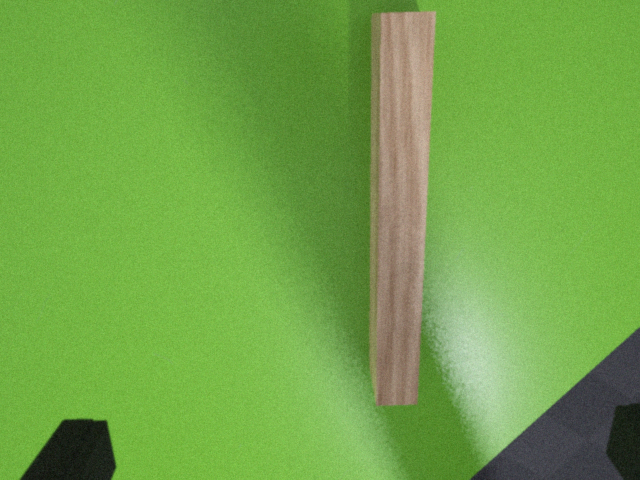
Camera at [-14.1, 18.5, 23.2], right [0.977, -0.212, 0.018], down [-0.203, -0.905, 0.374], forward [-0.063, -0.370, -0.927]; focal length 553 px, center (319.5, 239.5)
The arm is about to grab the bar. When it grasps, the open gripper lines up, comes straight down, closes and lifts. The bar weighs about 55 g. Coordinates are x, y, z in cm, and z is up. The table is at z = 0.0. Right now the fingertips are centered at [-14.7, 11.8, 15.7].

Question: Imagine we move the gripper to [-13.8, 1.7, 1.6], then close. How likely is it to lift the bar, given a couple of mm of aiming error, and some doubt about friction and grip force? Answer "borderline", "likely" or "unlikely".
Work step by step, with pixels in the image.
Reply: Open fingertips: [302, 390] and [481, 385]
Their height above the table: 1.6 cm
Way in: clear.
The fingers overlap it by 1.4 cm from their tips.
Width at the pads: 1.8 cm
Once gripped, the pads press on it head-on.
Weight: about 55 g
Center of mass: [396, 222], 8.1 cm horizontally from the middle of where it's gripped
The pads can hold that.
Answer: likely

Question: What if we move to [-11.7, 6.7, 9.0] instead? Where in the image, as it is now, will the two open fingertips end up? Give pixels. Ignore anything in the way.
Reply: [329, 397] and [598, 389]

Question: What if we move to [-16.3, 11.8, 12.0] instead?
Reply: [97, 340] and [457, 331]

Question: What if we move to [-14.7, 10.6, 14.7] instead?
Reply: [151, 450] and [583, 438]

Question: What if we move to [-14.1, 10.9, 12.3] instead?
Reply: [197, 363] and [558, 353]

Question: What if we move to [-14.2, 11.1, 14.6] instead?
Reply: [166, 423] and [601, 411]
